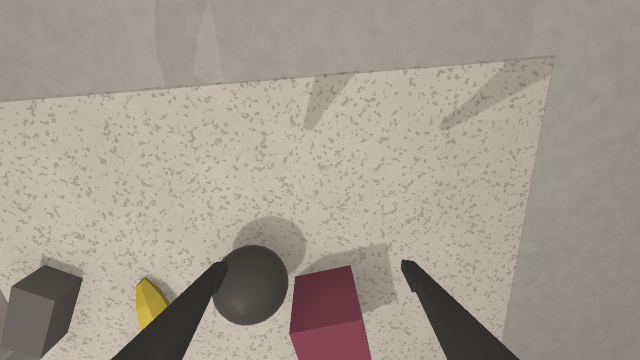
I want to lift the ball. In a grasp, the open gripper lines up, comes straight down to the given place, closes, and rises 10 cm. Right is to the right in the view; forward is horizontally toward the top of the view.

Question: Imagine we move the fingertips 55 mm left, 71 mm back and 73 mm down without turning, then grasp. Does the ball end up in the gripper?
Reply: Yes
